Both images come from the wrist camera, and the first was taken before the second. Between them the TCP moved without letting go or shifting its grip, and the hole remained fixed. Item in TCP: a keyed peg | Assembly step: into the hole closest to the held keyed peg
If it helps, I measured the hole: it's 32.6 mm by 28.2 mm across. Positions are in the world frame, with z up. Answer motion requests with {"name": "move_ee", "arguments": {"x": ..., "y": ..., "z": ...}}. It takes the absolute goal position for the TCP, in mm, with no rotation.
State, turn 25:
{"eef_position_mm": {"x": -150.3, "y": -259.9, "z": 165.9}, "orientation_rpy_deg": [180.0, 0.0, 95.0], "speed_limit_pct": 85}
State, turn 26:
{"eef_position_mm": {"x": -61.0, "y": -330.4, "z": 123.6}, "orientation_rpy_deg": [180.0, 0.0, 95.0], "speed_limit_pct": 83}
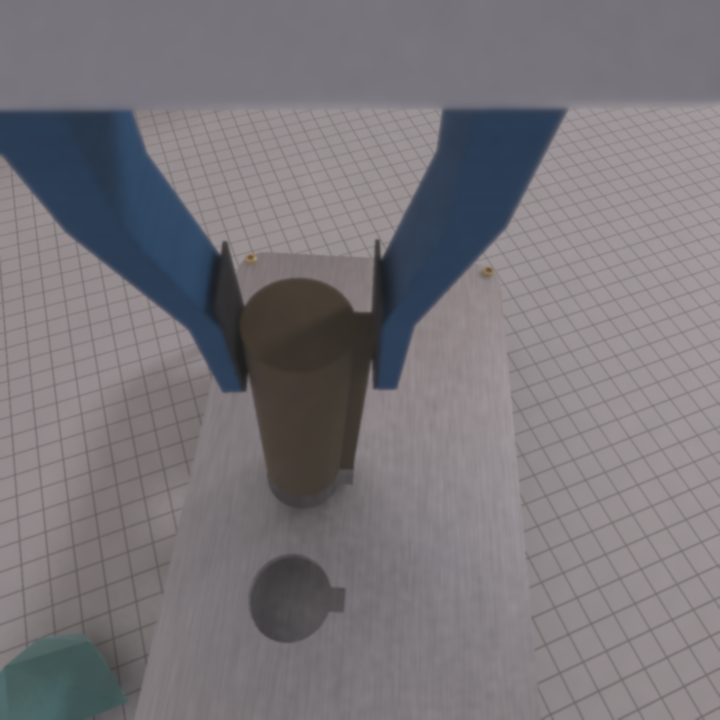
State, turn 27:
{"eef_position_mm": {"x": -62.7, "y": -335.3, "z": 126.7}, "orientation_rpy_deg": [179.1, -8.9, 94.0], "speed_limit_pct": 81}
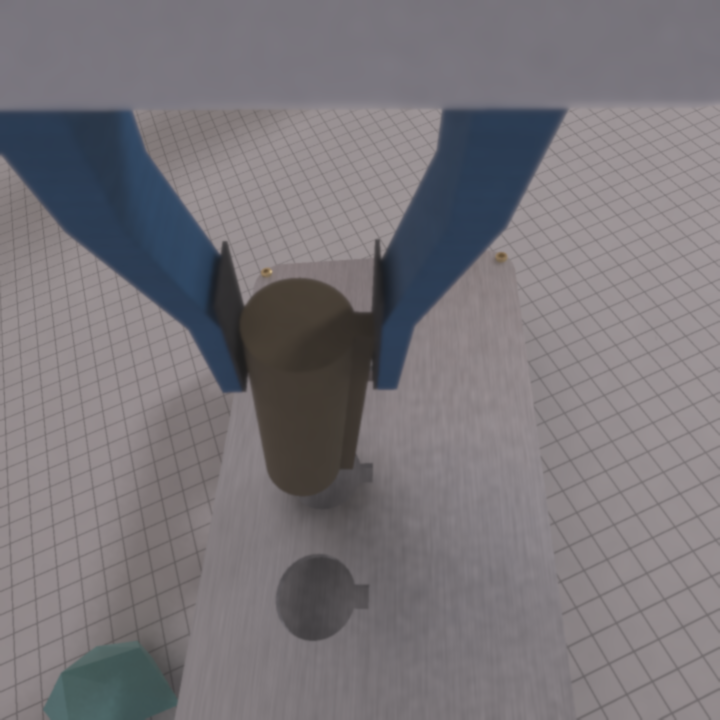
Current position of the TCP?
{"x": -62.7, "y": -335.3, "z": 126.7}
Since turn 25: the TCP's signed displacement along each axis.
{"x": 87.6, "y": -75.4, "z": -39.2}
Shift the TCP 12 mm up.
{"name": "move_ee", "arguments": {"x": -62.7, "y": -335.3, "z": 138.7}}
